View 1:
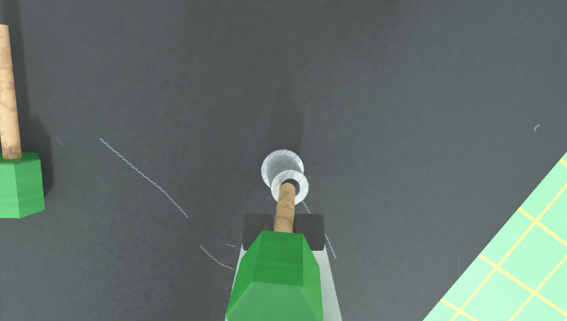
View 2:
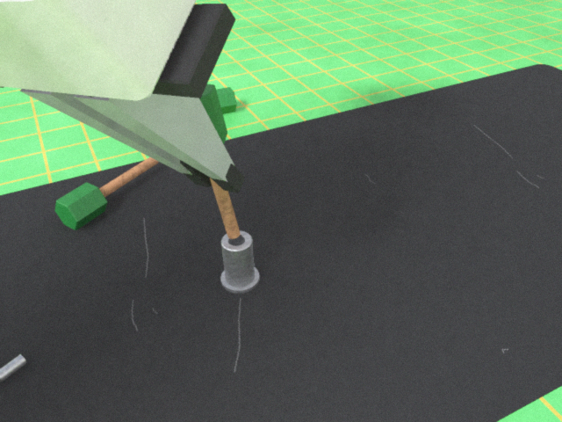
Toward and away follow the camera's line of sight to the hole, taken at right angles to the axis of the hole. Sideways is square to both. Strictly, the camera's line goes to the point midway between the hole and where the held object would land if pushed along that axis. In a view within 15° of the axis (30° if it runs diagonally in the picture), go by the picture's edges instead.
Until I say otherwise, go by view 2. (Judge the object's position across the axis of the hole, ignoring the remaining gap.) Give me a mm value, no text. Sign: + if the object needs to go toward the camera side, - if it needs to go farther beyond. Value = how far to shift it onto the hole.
0.9
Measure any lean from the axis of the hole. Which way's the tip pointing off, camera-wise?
Toward the camera.
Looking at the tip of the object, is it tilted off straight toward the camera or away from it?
Toward
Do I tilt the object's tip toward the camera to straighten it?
No.
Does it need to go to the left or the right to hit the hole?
right
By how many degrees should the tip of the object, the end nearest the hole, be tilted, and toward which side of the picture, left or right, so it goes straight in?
9° to the left
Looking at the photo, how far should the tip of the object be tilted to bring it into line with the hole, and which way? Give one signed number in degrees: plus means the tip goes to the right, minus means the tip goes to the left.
-9°
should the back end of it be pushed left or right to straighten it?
right
